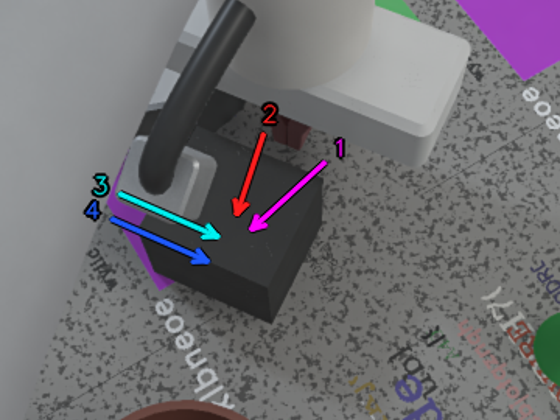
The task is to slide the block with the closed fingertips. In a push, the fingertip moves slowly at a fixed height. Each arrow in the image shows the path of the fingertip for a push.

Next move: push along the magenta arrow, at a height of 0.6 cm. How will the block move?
It slides along with almost no turn.
